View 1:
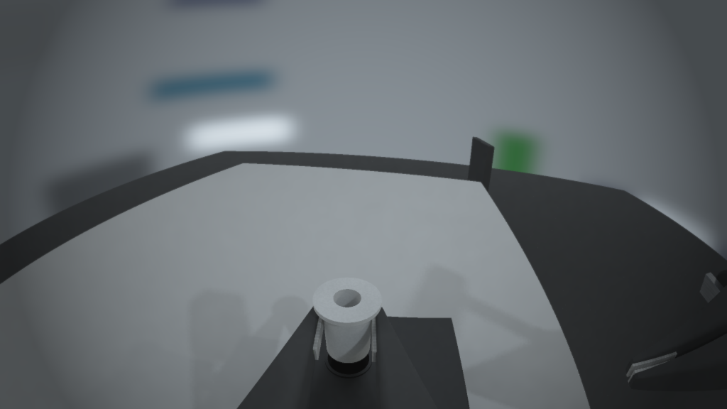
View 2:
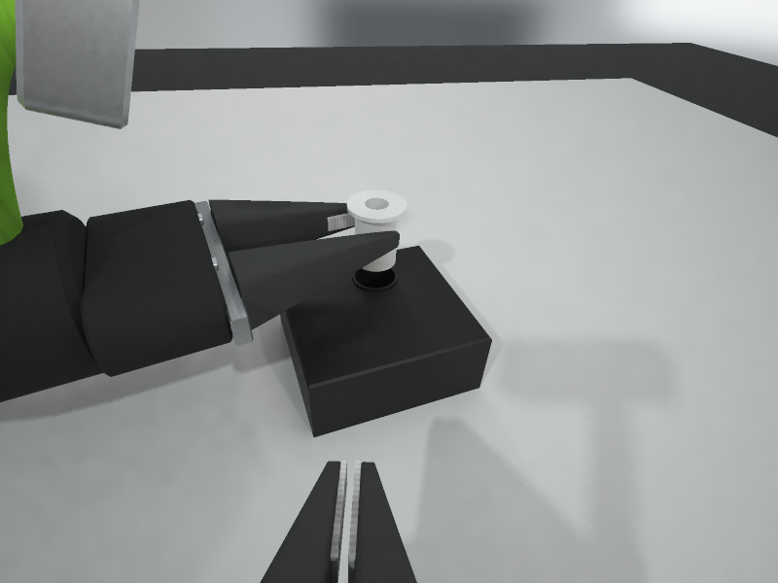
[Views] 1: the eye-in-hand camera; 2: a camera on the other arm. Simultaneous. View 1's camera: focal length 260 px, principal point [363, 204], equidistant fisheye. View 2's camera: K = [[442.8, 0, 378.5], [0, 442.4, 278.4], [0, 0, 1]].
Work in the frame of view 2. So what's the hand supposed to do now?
It's lined up and straight, so slide it straight in.
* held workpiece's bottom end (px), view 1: [348, 345]
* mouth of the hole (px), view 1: [348, 357]
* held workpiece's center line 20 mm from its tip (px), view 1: [347, 316]
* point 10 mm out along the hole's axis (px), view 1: [348, 345]
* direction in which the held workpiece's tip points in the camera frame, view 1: [-0.02, 0.93, 0.36]
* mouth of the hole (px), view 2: [375, 275]
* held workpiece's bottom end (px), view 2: [375, 259]
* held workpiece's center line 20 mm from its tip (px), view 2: [376, 223]
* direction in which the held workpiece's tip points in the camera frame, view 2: [-0.03, 0.79, 0.62]
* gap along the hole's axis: 9.7 mm
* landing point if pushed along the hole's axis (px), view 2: [374, 275]
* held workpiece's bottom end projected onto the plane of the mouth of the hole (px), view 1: [348, 357]
